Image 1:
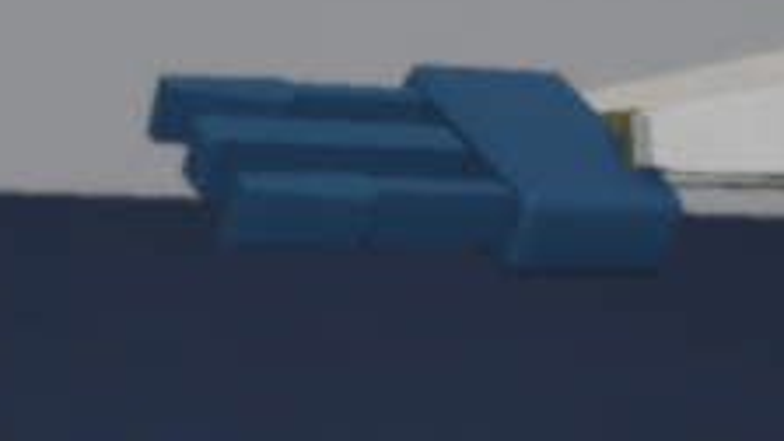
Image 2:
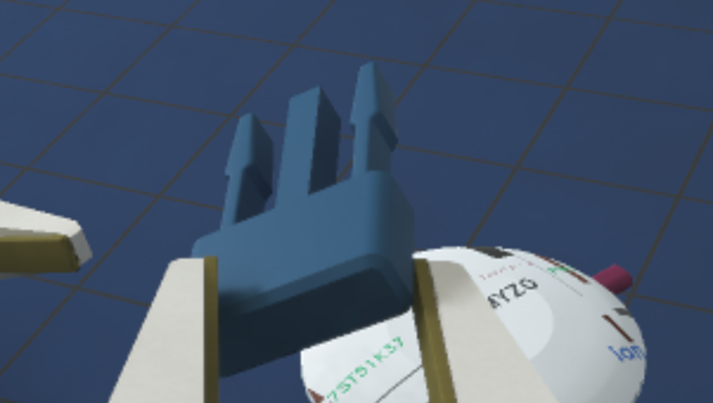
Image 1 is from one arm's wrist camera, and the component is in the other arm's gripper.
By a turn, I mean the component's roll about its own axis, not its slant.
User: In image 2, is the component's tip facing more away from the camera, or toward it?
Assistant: away
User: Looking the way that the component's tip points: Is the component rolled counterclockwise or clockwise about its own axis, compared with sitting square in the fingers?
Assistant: counterclockwise
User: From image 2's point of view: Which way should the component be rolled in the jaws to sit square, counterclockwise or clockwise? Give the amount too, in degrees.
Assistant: clockwise, 31°
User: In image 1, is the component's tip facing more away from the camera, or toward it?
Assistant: toward
